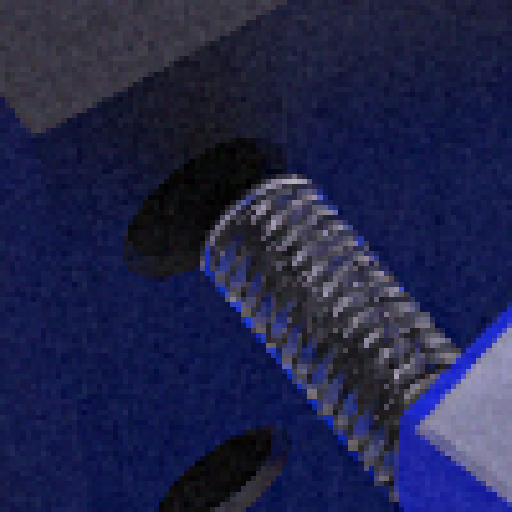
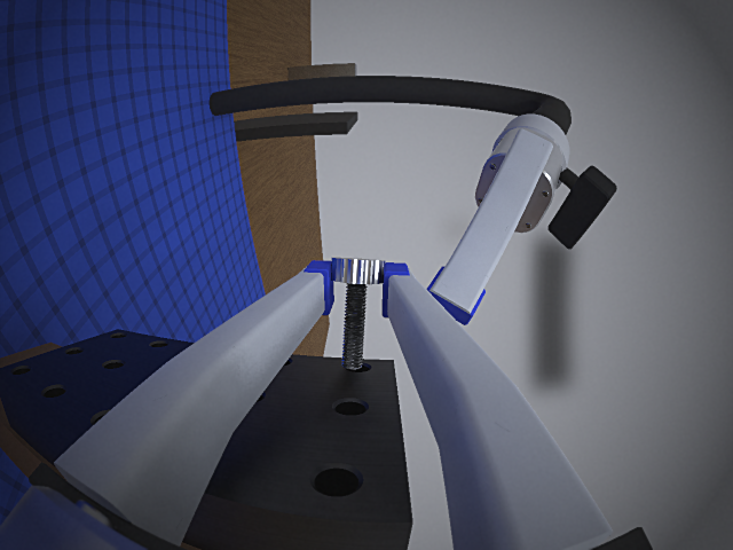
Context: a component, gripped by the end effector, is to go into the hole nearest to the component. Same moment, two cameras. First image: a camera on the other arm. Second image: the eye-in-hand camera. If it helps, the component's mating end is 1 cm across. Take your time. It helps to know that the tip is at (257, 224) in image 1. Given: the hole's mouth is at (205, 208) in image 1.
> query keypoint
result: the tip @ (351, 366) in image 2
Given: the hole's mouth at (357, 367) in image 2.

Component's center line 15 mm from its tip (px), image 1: (381, 374)
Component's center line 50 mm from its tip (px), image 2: (358, 260)
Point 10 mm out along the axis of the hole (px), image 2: (358, 347)
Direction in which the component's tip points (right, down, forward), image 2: [-0.07, 0.99, 0.08]
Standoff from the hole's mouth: 1.6 mm
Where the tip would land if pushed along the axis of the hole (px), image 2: (351, 369)
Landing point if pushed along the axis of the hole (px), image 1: (244, 208)

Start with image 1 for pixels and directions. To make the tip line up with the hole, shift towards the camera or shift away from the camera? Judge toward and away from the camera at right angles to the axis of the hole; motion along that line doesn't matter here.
Towards

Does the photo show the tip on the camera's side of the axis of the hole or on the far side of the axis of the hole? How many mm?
Far side, 3.6 mm

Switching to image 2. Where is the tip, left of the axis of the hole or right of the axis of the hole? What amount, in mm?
Left, 2.9 mm

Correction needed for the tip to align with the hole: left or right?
Right
